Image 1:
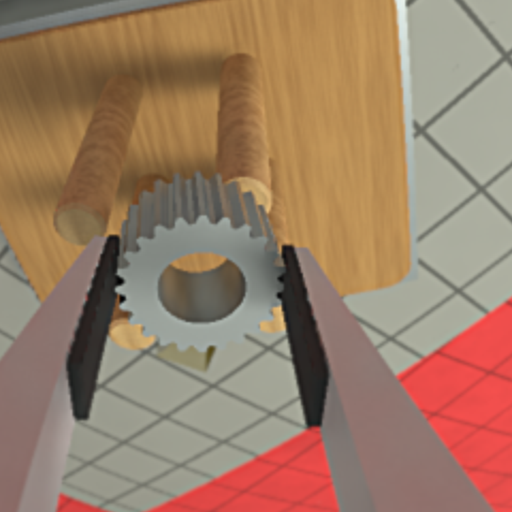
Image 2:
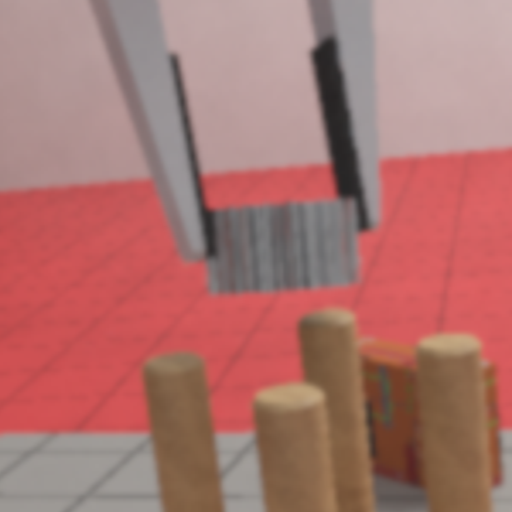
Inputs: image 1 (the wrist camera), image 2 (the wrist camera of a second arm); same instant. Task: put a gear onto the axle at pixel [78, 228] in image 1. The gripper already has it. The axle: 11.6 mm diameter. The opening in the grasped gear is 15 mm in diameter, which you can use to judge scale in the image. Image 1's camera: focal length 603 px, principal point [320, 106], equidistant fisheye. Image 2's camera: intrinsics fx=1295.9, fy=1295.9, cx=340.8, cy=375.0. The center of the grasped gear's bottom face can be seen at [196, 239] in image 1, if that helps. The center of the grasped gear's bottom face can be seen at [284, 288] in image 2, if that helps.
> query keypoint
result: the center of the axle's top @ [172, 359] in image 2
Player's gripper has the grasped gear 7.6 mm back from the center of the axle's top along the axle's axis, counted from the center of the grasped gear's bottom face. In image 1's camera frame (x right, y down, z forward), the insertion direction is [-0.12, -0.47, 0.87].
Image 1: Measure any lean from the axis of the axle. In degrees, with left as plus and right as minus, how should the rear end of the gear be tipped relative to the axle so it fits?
+4°
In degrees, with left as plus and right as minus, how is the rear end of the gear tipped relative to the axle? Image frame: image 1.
-4°
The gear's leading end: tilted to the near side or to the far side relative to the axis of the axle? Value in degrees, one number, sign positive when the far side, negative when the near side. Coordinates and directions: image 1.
10
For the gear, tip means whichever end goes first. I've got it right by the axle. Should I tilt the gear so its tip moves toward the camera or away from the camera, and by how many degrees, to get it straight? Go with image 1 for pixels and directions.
Tip toward the camera, 10°
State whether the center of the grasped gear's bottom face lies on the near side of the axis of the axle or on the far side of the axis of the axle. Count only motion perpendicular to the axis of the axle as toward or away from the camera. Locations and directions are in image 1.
Near side
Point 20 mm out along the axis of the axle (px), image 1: [58, 297]
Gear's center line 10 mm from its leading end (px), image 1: [199, 270]
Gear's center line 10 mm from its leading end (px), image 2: [280, 235]
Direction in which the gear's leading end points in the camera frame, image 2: [0.07, 0.99, 0.11]
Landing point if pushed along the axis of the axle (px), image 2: [289, 327]
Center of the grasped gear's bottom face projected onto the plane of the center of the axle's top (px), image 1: [198, 215]
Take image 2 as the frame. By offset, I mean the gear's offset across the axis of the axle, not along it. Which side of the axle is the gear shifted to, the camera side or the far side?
The far side, 13 mm.
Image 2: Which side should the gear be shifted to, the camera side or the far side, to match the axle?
The camera side, 13 mm.
